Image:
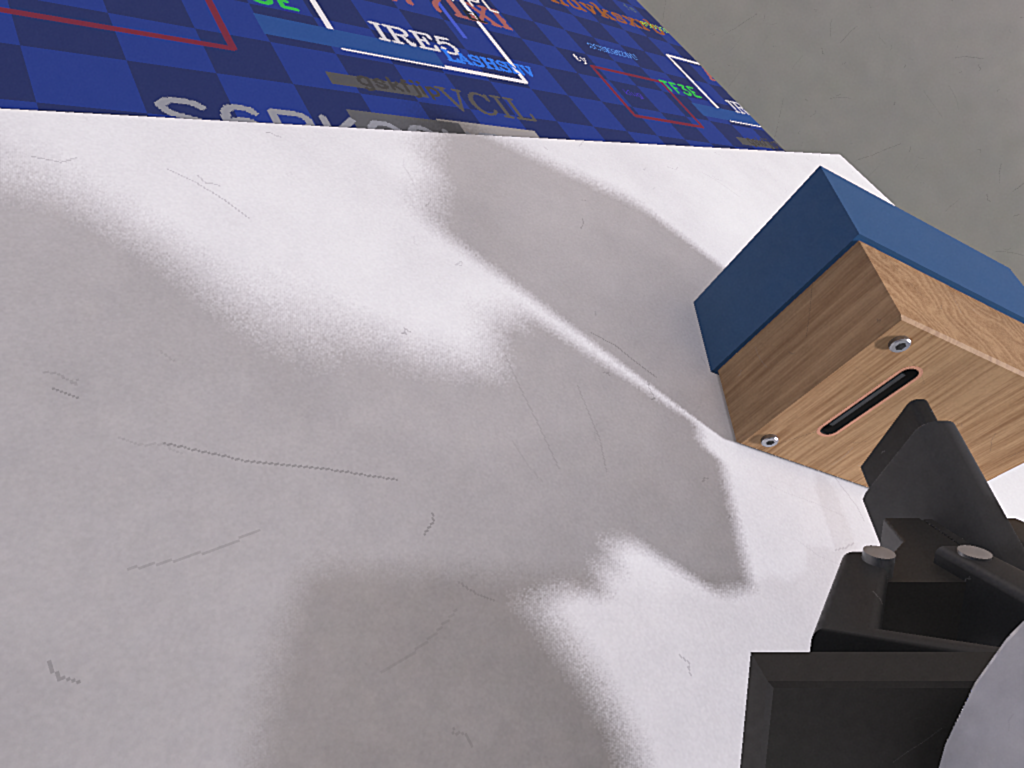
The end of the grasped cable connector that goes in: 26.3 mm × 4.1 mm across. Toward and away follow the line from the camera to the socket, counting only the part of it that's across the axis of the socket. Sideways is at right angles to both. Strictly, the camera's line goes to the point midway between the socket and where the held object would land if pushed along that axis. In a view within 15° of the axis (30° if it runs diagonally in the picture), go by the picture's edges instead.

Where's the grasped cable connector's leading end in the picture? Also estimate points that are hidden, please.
(891,436)
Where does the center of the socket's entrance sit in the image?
(866,403)
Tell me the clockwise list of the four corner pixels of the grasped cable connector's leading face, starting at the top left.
(910,398), (930,398), (875,469), (857,468)
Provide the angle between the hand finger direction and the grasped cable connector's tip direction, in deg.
36°
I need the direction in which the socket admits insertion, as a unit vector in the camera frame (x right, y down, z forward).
[0.03, -0.75, 0.66]
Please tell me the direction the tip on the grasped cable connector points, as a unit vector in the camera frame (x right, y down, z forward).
[0.03, -0.75, 0.66]
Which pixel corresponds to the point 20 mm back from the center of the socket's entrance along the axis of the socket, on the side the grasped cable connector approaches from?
(899,475)
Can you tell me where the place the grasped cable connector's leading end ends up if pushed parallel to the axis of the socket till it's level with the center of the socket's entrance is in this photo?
(873,397)
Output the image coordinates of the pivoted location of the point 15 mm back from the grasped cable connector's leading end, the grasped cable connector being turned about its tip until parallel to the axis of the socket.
(918,495)
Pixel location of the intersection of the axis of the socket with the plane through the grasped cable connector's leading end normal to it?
(884,442)
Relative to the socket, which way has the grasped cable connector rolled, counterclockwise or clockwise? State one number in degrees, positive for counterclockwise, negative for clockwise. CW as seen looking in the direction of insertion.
25
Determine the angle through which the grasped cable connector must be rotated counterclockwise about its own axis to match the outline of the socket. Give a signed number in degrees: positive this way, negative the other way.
-25
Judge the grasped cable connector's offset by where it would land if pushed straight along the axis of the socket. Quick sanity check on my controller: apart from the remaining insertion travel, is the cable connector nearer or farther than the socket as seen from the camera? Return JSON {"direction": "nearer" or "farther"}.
{"direction": "nearer"}
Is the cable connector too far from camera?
No
